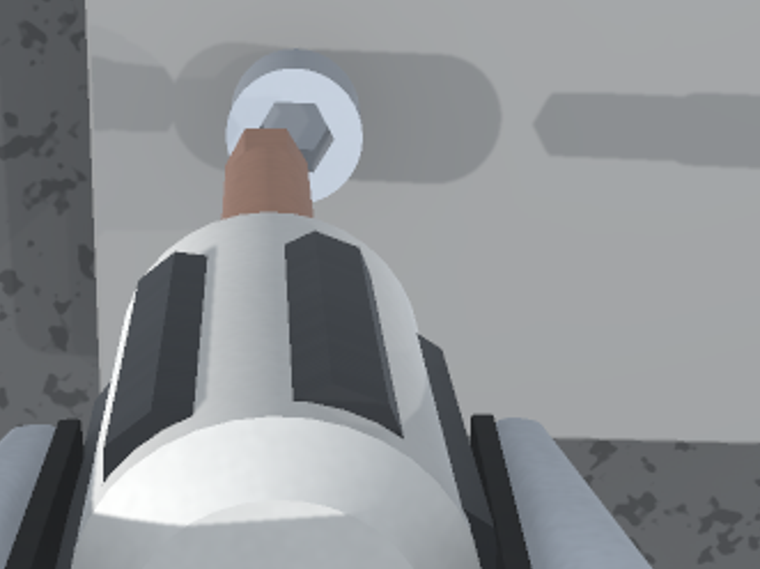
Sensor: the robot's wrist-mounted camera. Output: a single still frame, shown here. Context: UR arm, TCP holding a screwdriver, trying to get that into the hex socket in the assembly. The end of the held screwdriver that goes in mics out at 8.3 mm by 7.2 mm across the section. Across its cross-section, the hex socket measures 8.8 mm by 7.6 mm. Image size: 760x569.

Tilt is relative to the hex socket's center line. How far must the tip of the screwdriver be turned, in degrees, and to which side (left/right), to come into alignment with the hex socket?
2 degrees, right
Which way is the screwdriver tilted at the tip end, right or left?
Left
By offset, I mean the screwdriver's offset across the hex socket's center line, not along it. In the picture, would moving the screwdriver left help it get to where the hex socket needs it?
No
